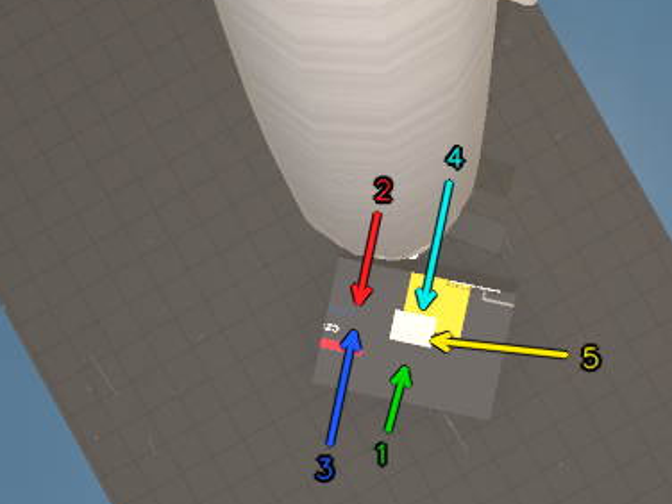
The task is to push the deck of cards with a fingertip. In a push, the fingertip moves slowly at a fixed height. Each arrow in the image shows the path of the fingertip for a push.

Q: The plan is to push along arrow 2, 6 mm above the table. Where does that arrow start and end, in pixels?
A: From (377, 214) to (358, 302)

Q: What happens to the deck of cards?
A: It slides, and turns counterclockwise by about 20° (seen from above).
